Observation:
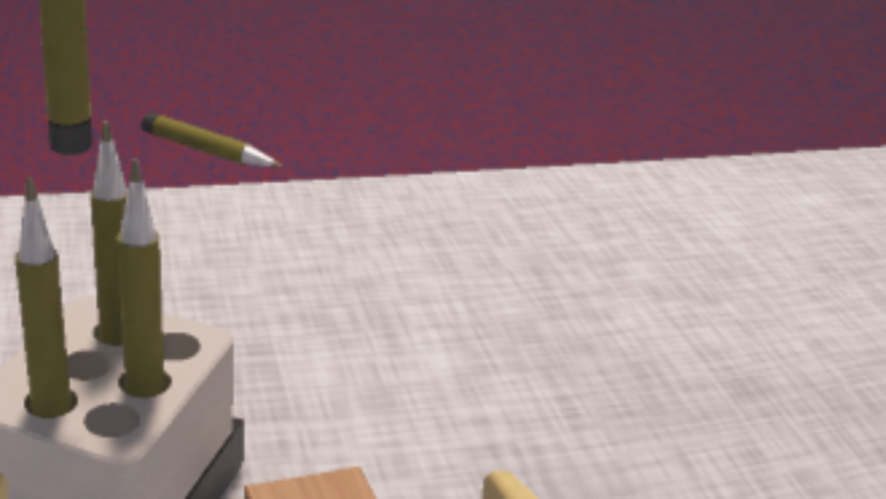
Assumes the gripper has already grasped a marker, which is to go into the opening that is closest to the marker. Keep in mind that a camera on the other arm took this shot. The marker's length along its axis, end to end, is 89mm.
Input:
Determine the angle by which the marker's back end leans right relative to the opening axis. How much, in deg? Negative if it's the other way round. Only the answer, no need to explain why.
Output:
0

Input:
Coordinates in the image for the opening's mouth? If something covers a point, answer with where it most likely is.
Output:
[85, 364]

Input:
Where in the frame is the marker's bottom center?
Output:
[71, 148]

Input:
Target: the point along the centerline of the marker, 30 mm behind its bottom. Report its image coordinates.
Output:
[64, 36]

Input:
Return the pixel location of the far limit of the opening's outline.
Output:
[84, 350]

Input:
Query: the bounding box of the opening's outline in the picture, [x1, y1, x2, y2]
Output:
[59, 350, 111, 380]

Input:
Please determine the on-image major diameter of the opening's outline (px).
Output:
53 px

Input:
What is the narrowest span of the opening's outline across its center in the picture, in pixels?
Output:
30 px

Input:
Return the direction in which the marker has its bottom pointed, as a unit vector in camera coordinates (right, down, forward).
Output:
[0.02, 0.91, 0.42]

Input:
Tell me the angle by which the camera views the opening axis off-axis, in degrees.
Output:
55°

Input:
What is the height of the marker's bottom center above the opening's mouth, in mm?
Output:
68.6 mm

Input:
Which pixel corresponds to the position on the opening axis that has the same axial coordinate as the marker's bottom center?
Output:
[69, 145]
